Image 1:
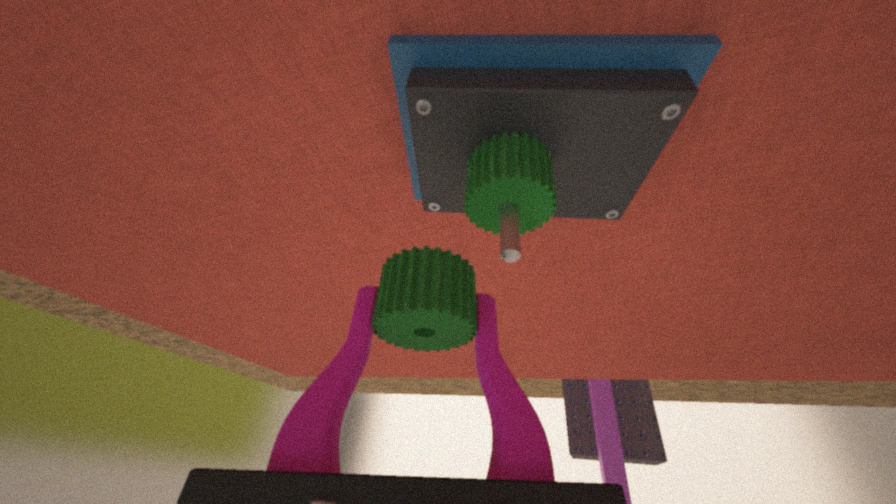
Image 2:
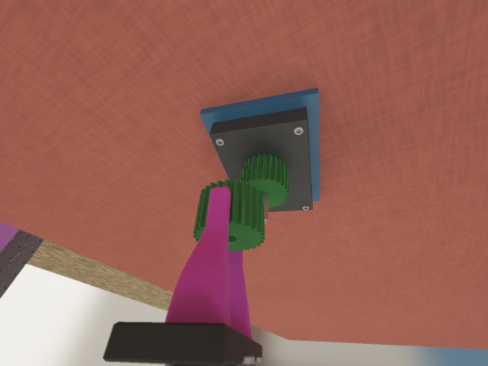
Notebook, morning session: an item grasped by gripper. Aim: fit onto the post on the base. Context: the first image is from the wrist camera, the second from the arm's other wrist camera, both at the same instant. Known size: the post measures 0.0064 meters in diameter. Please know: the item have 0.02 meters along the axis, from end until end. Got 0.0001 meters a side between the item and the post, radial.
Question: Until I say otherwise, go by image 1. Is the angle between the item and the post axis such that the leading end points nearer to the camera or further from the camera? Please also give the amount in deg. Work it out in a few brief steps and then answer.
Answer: If it were straight, the item would be seen about 61° from end-on
It's seen about 56° from end-on
Its tail end leans 61 - 56 = 5° nearer to the camera, so its leading end points further from the camera
Answer: 5 deg further
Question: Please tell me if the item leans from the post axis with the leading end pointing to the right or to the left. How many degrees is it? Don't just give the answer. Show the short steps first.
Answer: Leading end at [428, 274]
20 mm back along its center line: [424, 331]
If it were straight, that would be at [420, 332]
The difference has a component of 4.4 px to the right
At about 3.35 px/mm, that's 4.4 / 3.35 = 1.3 mm
Its tail end leans asin(1.3 / 20) = 4° that way, so its leading end points to the left
Answer: 4 deg left
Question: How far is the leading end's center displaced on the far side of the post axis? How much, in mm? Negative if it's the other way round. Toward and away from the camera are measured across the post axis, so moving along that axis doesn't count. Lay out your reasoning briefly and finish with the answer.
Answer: Image 1: leading end at [428, 274], post at [510, 259]
Image 2: leading end at [232, 199], post at [261, 223]
Let g be the gap along the axis, d the offset away from image 1's camera, and s the offset to the right in image 1
s ≈ -25.5 mm
In image 1 it looks 4.8 mm out along the axis: 0.84 g + 0.54 d + 0.08 s = 4.8
In image 2 it looks -15.2 mm across the axis (right is positive): -0.98 d + 0.2 s = -15.2
Solving: g = 1.5 mm, d = 10.3 mm
Answer: 10.3
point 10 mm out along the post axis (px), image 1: [511, 288]
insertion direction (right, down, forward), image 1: [0.09, -0.83, 0.56]
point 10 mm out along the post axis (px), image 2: [260, 239]
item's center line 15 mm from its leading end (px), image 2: [230, 227]
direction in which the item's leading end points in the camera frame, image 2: [0.03, -0.79, 0.61]
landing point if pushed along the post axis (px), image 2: [232, 196]
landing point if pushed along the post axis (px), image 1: [429, 270]
